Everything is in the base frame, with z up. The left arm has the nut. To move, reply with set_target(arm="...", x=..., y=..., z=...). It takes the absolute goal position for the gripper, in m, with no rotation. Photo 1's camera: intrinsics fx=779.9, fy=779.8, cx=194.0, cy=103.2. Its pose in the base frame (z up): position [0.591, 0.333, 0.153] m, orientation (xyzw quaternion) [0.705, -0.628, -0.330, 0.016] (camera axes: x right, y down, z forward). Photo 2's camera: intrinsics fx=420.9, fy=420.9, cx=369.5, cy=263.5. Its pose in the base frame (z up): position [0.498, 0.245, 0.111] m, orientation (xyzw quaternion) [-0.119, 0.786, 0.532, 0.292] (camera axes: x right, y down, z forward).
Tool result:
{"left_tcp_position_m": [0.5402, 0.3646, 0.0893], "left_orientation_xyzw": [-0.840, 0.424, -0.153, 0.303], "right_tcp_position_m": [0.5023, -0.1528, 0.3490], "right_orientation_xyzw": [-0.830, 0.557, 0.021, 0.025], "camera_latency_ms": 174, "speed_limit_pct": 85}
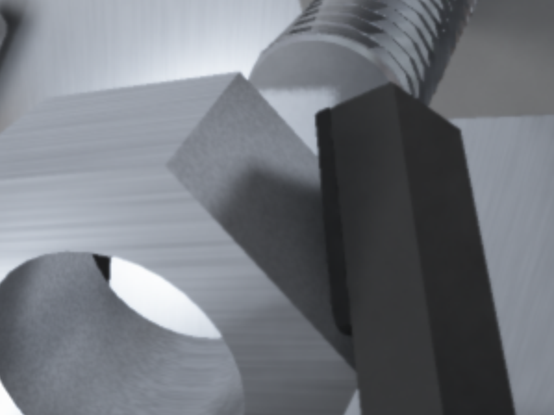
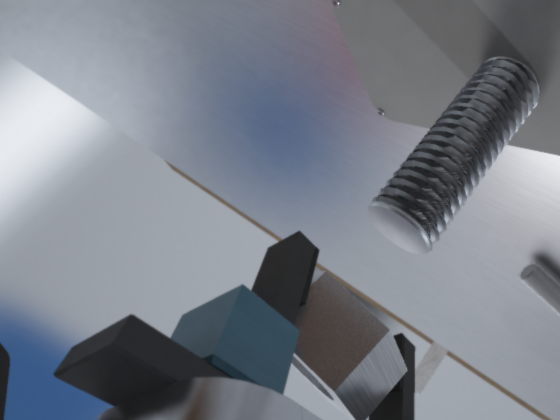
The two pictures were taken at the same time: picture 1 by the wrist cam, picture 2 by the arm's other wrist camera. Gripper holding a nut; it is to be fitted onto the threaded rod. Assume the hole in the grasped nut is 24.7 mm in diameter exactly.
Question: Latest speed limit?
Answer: 85%
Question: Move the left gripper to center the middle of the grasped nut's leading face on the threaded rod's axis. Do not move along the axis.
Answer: set_target(arm="left", x=0.5432, y=0.3588, z=0.0893)
